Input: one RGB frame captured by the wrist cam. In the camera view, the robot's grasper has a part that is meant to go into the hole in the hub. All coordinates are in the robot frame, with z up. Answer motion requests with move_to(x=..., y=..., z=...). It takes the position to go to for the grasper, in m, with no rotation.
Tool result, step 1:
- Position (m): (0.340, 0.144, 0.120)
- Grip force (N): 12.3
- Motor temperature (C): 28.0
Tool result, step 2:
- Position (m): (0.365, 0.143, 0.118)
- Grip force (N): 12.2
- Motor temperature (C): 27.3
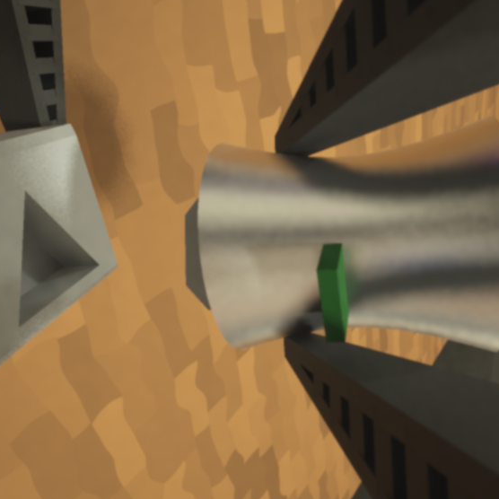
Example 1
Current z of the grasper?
0.118

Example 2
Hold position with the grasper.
move_to(x=0.365, y=0.143, z=0.118)

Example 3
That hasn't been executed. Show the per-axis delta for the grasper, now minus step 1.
(0.025, -0.001, -0.002)
